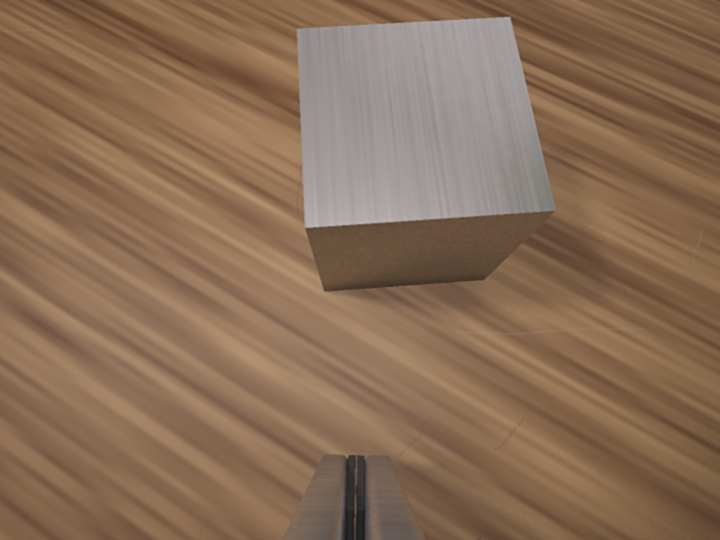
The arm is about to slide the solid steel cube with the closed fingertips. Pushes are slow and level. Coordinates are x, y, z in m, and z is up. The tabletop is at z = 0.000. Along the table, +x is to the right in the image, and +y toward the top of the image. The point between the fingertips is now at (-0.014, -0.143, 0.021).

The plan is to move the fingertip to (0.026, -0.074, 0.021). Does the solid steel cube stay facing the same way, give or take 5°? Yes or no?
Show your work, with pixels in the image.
The push goes from (356, 468) to (493, 211).
In the image, it goes mostly up.
The center of mass is at (404, 173). Projected to the push's height, it's at (402, 181).
The push's line passes right of the center of mass.
Pushing up, right of the center of mass, turns it counterclockwise.
Answer: No

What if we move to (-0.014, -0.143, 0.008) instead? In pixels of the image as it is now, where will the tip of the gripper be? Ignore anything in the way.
(356, 461)

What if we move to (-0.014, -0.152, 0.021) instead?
(353, 510)

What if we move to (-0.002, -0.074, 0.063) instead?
(416, 123)

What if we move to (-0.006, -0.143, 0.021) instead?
(388, 468)
